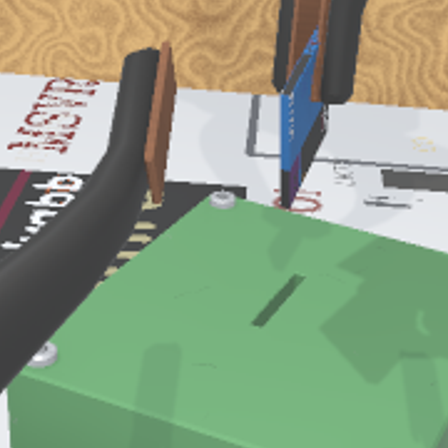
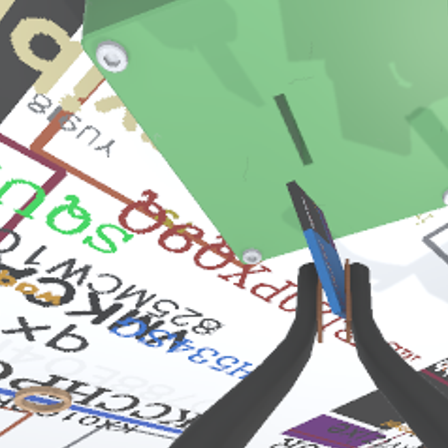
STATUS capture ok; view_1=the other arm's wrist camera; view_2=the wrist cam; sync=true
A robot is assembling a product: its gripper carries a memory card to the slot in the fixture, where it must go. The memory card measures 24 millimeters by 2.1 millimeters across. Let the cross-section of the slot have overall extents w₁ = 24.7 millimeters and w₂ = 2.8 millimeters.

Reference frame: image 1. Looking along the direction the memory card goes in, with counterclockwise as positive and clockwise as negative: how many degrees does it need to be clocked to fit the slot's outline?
-4.1°

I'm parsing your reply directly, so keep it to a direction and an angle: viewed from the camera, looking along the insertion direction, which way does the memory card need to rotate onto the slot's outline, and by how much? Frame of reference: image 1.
clockwise 4.1°

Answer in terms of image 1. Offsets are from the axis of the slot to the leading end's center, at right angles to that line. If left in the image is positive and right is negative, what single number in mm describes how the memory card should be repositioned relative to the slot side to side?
+3 mm

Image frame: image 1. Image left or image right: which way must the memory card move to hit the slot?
Image left

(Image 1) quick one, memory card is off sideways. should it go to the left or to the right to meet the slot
to the left

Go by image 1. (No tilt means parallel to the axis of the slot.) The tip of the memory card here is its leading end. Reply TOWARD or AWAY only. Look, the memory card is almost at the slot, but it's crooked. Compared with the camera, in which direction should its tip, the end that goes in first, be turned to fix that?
TOWARD

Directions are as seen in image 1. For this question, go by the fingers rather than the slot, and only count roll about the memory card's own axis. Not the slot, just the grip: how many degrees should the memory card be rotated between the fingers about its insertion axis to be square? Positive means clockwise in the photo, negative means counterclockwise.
15.2°

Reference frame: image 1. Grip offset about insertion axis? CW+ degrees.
-15.2°

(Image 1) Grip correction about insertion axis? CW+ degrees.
+15.2°

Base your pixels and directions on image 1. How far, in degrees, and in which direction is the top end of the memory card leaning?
2.6° to the left

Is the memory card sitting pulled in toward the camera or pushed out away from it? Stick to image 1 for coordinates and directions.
Pushed out away from the camera, 4 mm.

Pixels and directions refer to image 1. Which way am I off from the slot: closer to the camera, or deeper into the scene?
Deeper into the scene.

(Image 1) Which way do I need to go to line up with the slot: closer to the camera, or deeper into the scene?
Closer to the camera.
